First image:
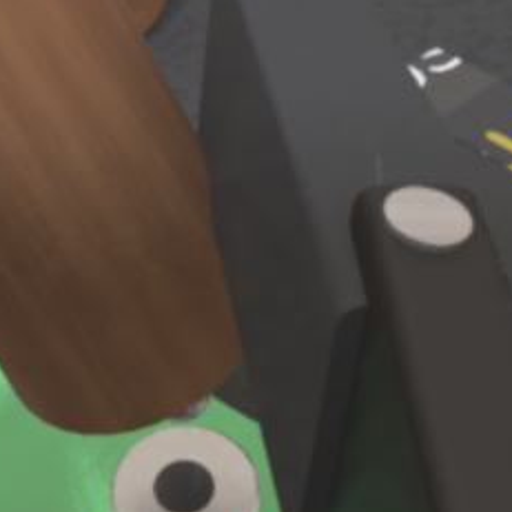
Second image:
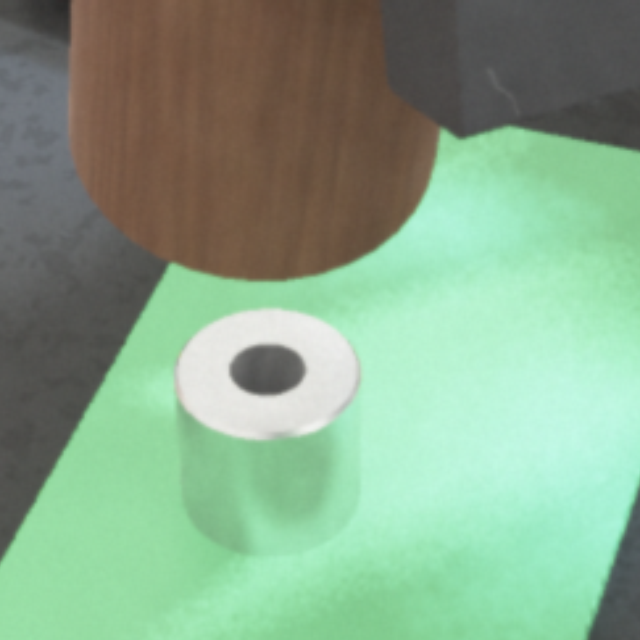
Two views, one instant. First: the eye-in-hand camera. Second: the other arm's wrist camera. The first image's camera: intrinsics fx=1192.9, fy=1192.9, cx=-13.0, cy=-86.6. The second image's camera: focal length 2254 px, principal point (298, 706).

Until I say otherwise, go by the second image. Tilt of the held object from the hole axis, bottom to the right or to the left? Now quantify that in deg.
left, 5°
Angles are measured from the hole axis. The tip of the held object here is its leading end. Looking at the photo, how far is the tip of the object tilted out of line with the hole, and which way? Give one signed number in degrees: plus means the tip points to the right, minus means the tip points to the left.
-5°
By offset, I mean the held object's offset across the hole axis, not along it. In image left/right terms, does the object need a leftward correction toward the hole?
No
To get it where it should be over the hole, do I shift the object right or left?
right
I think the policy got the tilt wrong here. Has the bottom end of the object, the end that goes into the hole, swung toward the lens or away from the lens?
away
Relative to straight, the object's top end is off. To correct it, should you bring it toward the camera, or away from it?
away
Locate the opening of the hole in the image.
(267, 369)
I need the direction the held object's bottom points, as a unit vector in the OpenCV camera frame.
[-0.09, 0.44, 0.89]
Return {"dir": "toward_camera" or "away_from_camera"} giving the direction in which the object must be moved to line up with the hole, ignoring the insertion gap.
{"dir": "toward_camera"}
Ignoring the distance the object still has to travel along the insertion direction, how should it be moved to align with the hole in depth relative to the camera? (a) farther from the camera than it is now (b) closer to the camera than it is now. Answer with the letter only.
b
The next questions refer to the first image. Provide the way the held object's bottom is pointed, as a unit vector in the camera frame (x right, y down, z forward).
[0.45, 0.80, 0.40]
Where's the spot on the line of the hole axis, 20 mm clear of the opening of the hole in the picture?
(153, 351)
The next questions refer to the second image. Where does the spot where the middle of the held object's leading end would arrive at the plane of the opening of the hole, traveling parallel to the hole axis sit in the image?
(246, 358)
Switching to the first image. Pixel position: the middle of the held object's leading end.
(185, 398)
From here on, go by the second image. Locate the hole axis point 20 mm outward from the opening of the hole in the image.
(261, 172)
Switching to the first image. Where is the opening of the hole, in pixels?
(183, 487)
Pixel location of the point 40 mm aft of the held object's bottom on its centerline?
(10, 103)
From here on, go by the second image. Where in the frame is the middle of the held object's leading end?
(242, 245)
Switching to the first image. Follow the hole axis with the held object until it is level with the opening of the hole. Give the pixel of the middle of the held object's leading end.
(202, 476)
